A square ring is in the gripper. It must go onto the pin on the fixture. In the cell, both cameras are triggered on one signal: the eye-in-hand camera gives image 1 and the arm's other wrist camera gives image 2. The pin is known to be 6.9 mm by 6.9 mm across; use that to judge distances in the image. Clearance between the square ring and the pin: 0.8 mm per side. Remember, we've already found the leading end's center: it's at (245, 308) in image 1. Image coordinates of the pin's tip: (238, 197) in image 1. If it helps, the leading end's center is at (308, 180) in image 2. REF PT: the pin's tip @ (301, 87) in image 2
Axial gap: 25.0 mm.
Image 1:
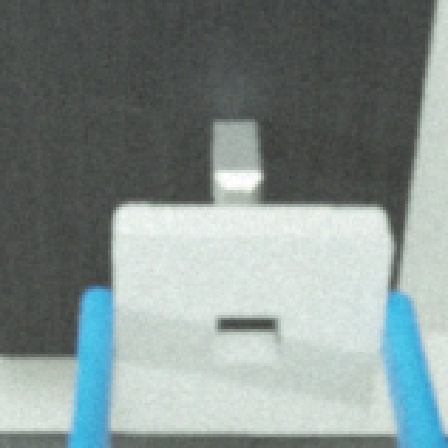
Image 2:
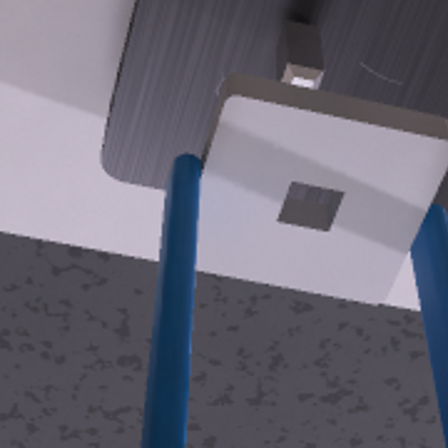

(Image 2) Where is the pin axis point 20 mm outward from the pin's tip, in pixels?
(306, 160)
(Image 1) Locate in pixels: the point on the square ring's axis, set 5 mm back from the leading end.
(247, 333)
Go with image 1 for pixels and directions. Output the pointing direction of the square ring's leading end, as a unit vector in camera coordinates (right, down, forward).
[-0.01, -0.51, 0.86]
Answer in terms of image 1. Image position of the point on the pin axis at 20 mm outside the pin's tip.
(244, 283)
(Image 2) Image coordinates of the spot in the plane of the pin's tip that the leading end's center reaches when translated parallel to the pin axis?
(301, 86)
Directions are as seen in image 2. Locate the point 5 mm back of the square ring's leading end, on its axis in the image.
(310, 202)
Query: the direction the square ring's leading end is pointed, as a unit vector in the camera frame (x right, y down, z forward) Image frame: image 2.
[0.00, -0.50, 0.86]
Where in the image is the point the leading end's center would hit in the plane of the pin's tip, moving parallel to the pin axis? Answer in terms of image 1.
(237, 198)
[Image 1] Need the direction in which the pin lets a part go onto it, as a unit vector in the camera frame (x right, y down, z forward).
[0.00, -0.51, 0.86]
